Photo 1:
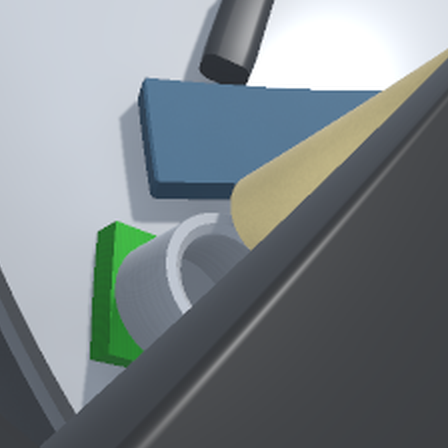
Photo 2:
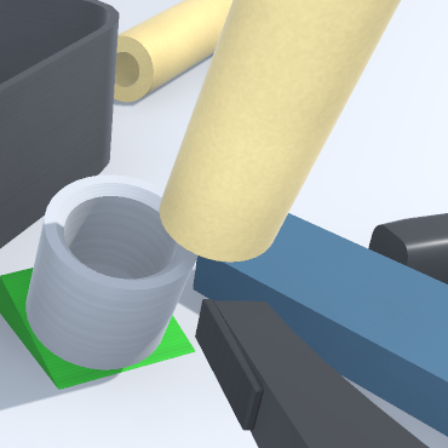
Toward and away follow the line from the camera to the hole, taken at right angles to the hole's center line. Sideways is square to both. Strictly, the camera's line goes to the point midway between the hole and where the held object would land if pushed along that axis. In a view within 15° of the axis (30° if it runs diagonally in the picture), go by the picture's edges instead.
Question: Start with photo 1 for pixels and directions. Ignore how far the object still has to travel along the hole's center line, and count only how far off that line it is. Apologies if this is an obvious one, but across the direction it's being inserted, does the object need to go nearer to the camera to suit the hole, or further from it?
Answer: nearer

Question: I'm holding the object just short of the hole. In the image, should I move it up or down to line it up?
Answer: down

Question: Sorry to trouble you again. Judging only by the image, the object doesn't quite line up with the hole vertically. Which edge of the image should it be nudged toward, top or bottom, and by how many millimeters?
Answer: Bottom, 7.3 mm

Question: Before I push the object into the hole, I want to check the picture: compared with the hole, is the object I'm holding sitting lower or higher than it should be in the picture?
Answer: higher
